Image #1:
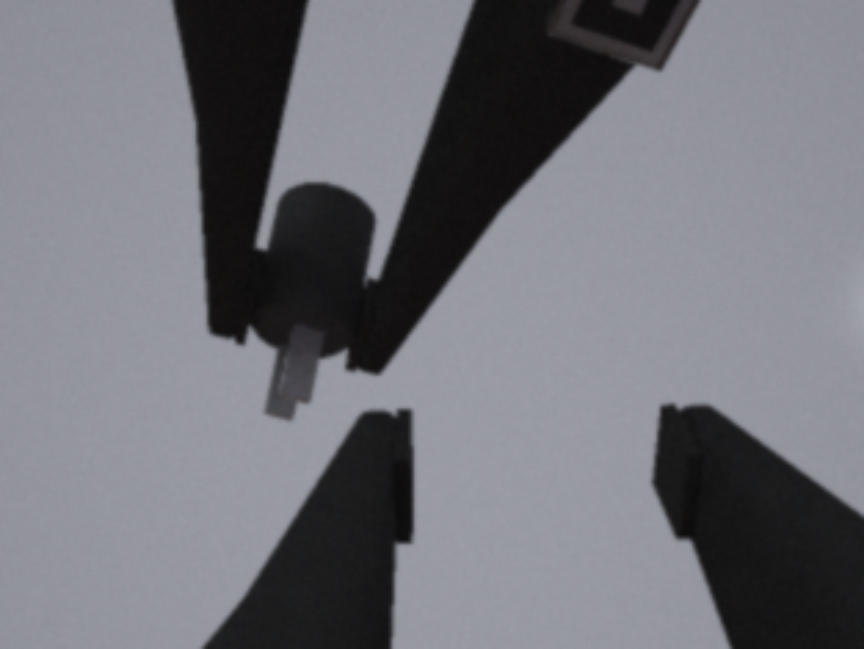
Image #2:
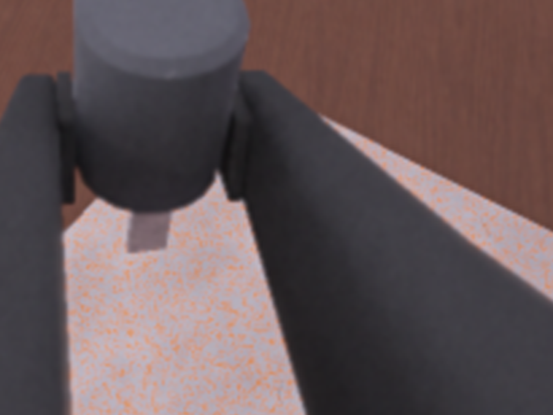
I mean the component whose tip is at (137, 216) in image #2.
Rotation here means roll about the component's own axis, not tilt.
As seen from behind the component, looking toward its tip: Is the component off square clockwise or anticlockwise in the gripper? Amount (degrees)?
Anticlockwise, 8 deg

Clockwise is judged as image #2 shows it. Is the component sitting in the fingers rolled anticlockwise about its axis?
Yes

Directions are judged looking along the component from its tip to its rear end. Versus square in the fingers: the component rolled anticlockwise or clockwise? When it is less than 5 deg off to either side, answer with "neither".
Clockwise

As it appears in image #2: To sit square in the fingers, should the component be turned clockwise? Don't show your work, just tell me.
Yes
